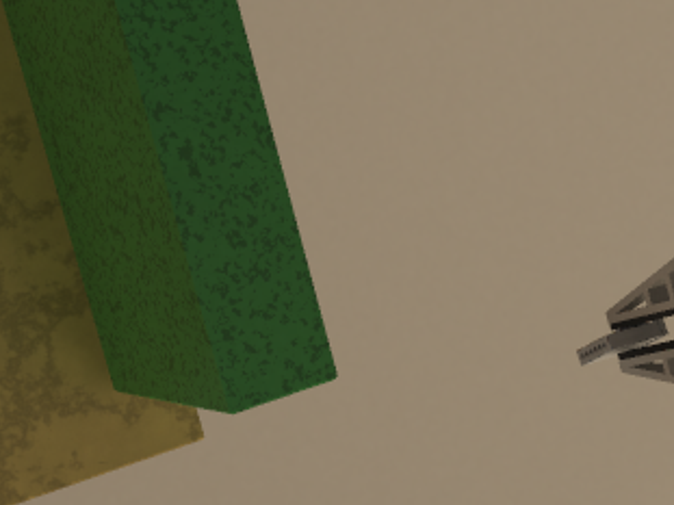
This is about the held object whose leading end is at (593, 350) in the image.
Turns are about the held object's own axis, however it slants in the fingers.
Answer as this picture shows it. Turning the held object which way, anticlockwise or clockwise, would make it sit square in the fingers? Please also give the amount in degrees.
8° clockwise
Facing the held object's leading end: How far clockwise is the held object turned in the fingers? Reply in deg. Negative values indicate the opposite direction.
-8
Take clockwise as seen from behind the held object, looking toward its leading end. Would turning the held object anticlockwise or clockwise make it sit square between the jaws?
anticlockwise
